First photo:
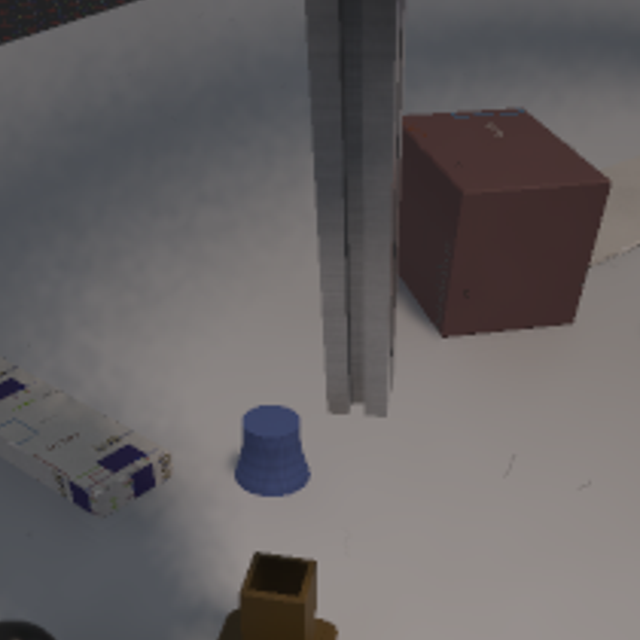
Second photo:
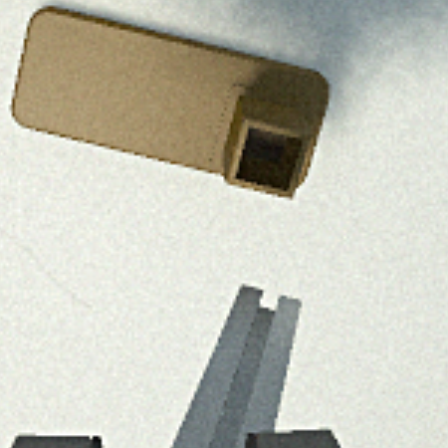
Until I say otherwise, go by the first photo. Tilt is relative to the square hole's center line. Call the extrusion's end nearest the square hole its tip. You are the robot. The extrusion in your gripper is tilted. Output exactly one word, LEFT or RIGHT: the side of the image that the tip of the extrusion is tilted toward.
RIGHT
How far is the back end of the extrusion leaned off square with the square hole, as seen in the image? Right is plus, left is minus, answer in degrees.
-4.5°
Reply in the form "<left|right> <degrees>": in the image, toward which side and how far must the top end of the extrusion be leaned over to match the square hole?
right 4.5
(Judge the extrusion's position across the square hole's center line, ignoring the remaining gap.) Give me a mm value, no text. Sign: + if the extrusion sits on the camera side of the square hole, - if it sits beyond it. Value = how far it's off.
3
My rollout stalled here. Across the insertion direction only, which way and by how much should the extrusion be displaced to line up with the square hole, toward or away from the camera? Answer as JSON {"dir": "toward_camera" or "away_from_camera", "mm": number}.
{"dir": "away_from_camera", "mm": 3}
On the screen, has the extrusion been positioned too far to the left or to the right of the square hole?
It has been positioned too far to the right.
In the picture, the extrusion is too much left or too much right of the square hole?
Too much right
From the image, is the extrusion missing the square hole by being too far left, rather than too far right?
No
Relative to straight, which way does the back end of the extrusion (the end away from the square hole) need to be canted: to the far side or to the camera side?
Far side
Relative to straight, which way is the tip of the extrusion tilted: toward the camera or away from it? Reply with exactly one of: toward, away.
away
